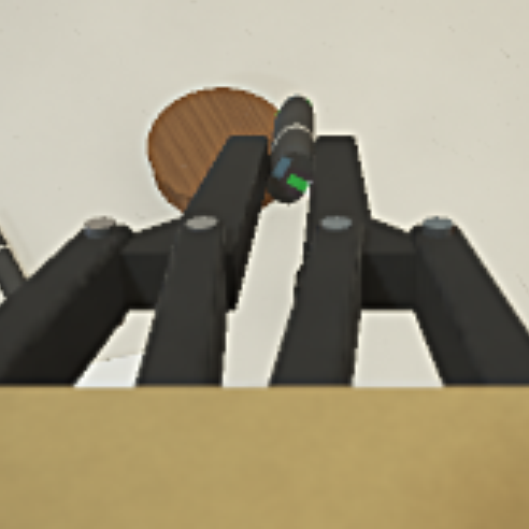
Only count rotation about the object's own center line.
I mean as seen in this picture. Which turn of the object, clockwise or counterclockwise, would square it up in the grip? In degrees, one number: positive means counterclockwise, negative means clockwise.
+30

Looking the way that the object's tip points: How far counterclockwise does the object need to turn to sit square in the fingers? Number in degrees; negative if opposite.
+30

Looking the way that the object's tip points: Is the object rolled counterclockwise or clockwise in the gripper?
Clockwise

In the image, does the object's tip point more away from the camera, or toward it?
Away
